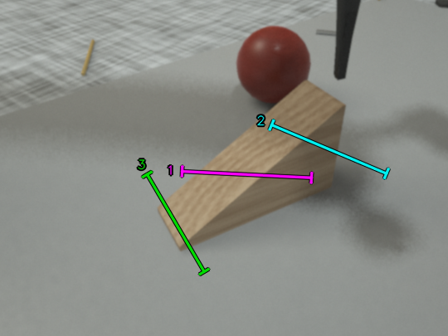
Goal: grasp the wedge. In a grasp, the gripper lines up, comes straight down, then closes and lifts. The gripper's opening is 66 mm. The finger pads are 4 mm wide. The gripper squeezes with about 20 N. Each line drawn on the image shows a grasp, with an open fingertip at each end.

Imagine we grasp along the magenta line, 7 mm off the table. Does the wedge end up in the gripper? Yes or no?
No
